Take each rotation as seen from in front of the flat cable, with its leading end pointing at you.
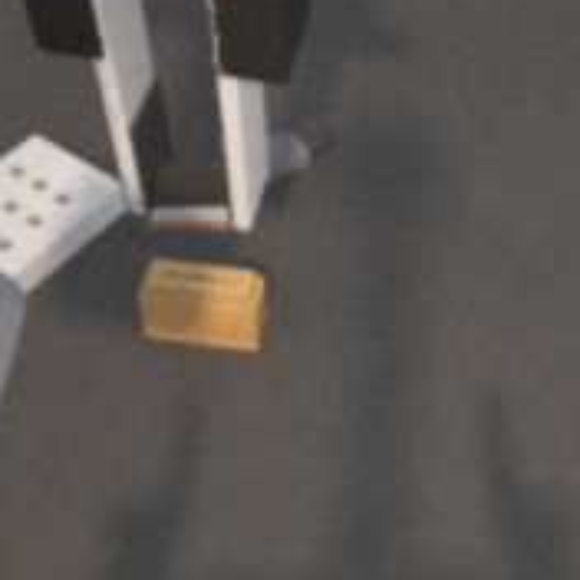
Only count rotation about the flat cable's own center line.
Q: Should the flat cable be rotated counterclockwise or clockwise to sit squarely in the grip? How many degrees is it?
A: Counterclockwise, 20 degrees
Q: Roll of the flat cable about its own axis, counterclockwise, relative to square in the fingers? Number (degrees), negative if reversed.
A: -20
